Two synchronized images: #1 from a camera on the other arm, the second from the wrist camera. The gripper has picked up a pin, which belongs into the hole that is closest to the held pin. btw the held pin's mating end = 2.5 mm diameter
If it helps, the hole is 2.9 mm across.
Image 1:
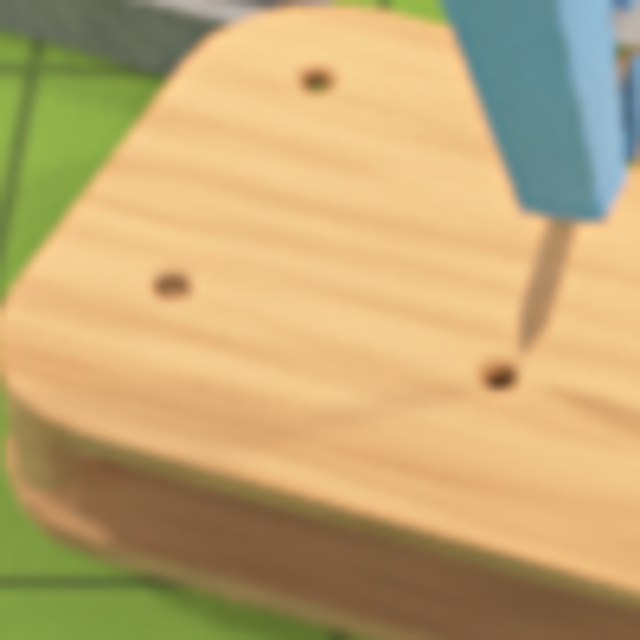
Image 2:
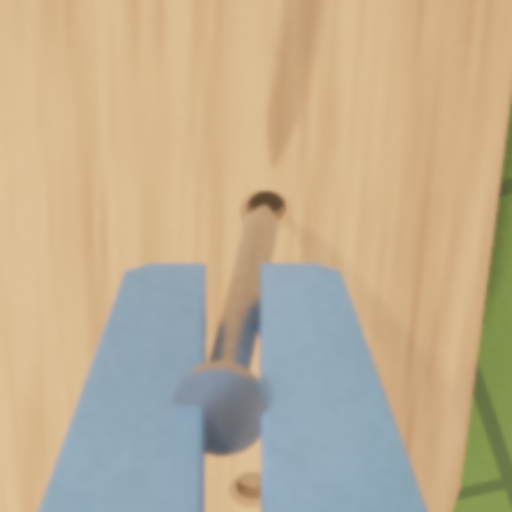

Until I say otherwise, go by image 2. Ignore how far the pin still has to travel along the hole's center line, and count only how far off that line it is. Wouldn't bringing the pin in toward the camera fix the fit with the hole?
No
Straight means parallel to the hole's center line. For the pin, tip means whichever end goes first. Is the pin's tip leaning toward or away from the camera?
It's leaning away from the camera.
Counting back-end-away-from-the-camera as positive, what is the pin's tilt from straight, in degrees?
-11 degrees
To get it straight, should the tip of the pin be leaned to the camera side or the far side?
Lean it 11° to the camera side.
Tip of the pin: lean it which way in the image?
Left
